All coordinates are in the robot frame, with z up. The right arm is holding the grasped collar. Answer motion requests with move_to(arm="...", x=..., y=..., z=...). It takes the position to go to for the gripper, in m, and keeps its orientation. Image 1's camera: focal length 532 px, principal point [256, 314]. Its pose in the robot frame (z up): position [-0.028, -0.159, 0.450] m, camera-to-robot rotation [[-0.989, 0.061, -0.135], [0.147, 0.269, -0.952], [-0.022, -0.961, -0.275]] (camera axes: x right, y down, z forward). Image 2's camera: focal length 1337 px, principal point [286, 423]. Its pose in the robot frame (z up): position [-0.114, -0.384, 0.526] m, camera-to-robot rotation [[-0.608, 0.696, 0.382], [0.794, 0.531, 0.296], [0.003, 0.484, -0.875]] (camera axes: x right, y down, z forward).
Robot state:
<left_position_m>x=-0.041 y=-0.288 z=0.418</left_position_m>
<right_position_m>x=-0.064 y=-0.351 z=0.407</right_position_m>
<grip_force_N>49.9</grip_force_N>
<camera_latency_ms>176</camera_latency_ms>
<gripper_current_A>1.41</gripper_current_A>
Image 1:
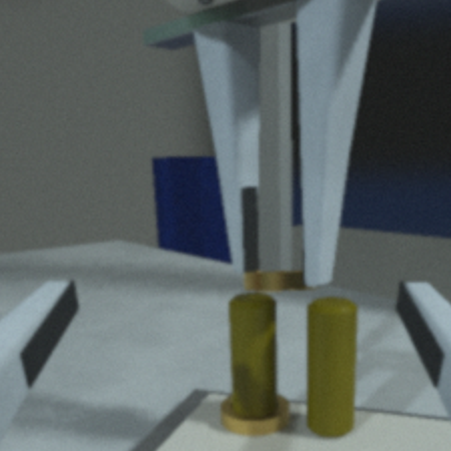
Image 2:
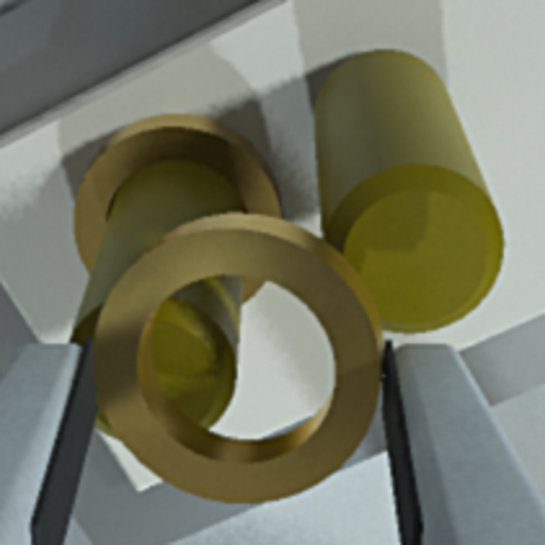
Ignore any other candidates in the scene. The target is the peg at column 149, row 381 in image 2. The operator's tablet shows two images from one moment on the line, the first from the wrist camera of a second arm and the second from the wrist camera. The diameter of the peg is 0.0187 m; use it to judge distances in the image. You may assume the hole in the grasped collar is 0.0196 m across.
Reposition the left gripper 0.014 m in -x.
move_to(arm="left", x=-0.055, y=-0.288, z=0.418)
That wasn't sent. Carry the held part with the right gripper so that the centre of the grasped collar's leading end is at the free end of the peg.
move_to(arm="right", x=-0.053, y=-0.356, z=0.403)
